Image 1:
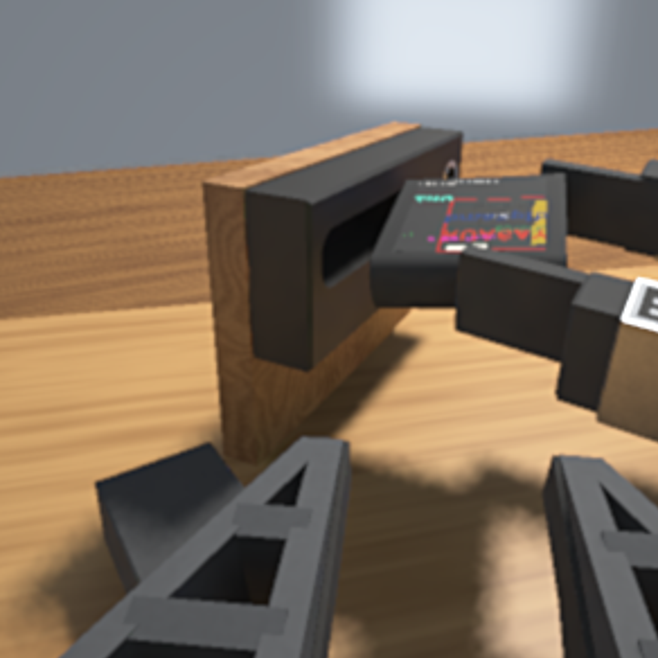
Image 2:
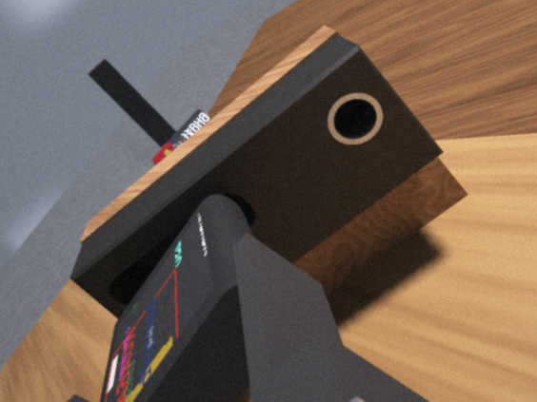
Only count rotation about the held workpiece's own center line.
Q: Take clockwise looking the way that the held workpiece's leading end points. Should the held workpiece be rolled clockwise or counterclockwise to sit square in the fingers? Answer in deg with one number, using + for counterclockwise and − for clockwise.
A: -4.4

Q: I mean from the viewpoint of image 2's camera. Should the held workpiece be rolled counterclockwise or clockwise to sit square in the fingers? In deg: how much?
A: Clockwise, 4.4°

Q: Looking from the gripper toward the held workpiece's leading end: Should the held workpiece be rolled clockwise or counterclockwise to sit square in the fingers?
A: Clockwise
